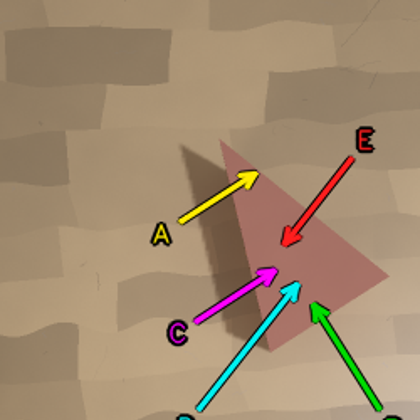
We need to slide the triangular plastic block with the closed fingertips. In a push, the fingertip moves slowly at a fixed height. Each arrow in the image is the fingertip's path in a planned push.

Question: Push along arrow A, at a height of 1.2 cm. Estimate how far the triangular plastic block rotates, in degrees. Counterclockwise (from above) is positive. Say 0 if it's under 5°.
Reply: -31
